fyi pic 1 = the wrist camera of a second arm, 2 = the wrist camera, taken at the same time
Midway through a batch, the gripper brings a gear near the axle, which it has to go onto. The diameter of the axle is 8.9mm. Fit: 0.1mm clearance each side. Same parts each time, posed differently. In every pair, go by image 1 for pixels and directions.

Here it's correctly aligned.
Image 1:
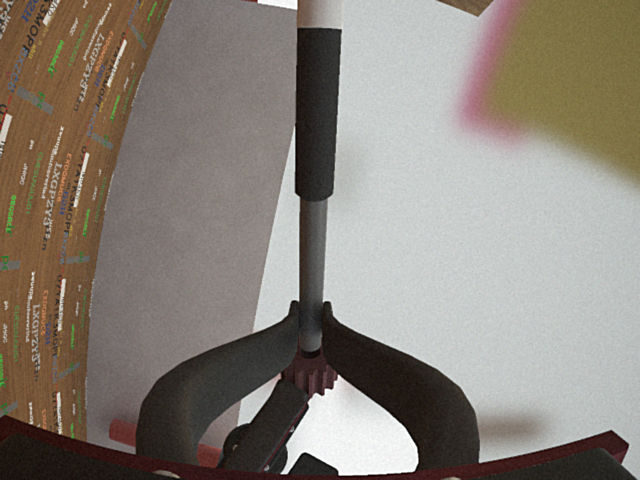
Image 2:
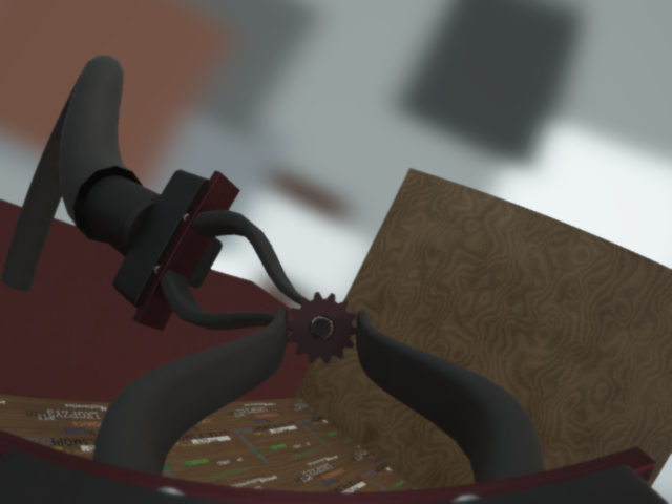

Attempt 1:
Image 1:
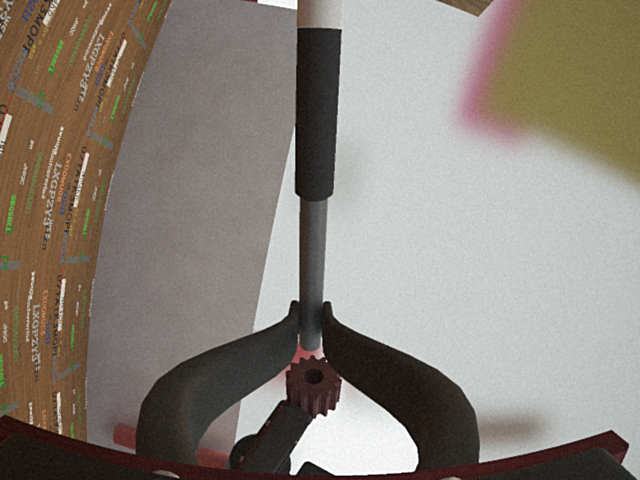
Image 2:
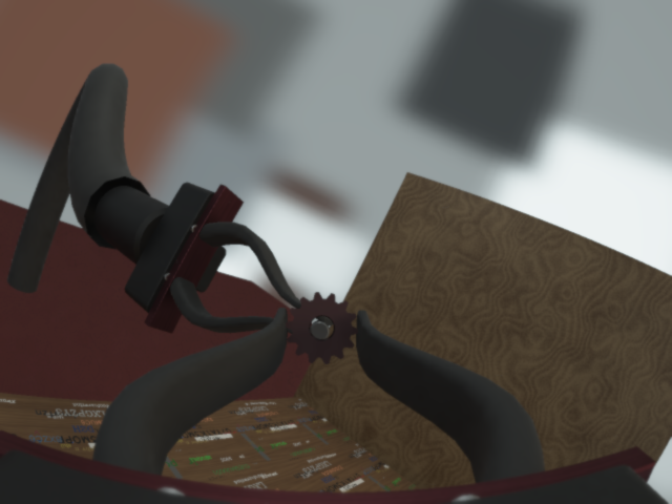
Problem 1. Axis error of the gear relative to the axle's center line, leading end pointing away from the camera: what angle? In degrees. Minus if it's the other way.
0
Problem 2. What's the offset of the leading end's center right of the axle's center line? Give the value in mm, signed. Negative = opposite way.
2.1
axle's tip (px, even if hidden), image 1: (309, 344)

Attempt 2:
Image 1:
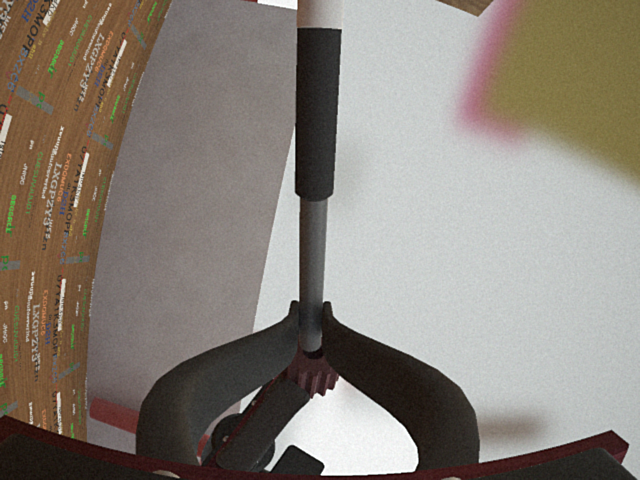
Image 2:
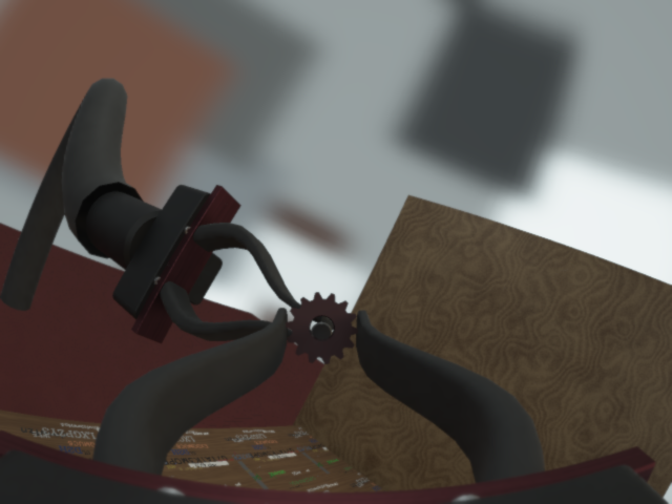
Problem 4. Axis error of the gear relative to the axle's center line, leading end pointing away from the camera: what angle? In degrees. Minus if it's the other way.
-2
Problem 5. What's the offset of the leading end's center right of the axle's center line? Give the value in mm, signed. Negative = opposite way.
1.7
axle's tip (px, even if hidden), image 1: (309, 344)

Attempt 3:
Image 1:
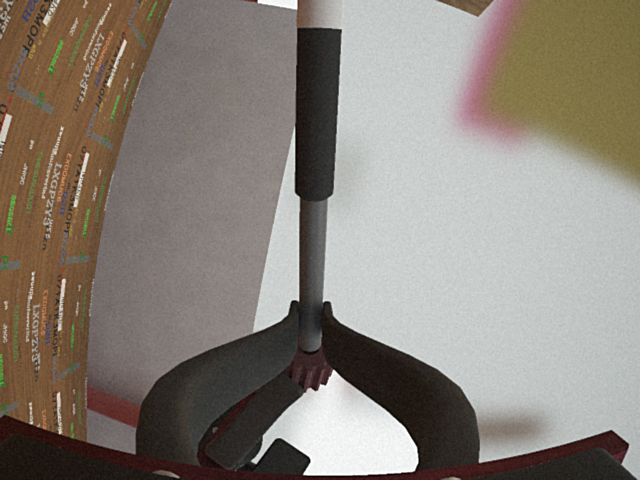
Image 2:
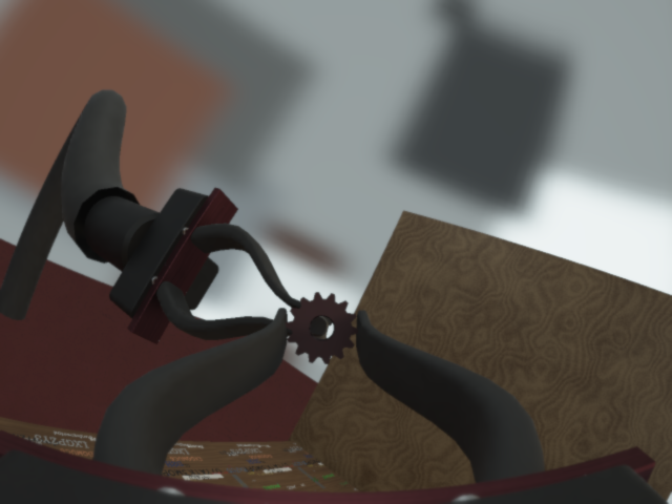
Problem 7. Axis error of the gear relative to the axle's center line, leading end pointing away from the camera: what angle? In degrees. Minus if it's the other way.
-3
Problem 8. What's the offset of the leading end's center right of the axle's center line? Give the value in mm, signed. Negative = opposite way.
-0.4
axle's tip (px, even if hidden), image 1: (309, 344)
